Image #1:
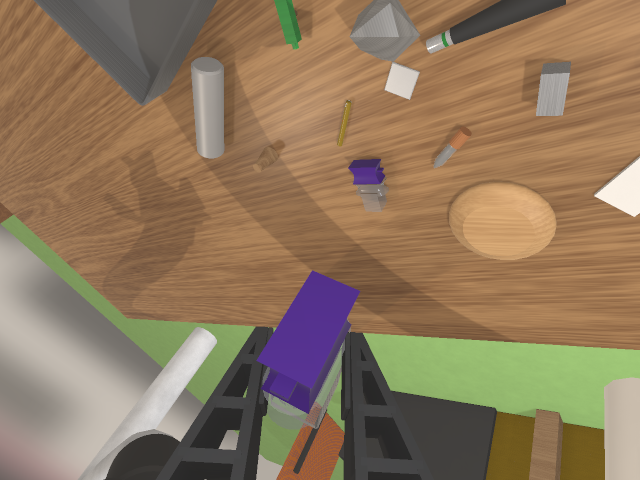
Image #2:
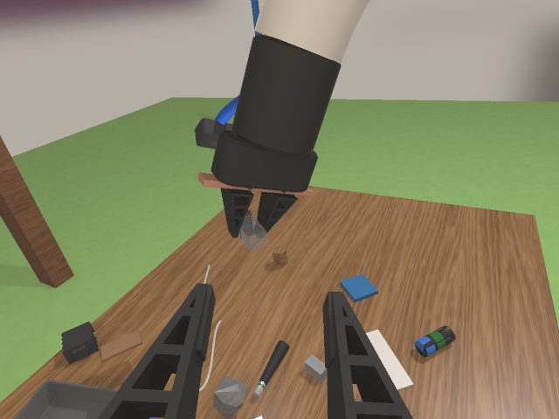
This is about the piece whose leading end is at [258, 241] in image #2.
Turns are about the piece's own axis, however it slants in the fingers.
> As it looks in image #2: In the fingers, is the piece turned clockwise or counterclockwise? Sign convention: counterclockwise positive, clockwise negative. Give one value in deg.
23
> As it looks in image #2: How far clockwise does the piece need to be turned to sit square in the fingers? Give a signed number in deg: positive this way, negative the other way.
23
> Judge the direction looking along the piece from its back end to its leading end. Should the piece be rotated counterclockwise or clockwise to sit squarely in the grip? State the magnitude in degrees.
23 deg counterclockwise
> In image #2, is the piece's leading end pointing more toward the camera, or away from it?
Toward
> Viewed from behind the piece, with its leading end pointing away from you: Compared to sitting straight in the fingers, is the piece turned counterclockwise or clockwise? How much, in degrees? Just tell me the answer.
23 deg clockwise
